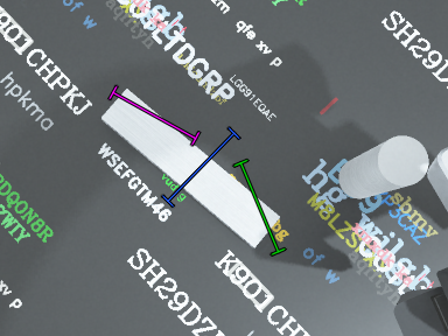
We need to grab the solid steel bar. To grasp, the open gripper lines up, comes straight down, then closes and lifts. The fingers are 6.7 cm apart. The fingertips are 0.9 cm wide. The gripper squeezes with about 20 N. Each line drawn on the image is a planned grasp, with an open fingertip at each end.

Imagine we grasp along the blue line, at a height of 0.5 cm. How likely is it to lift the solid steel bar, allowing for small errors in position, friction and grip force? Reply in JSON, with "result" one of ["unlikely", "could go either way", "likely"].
{"result": "likely"}
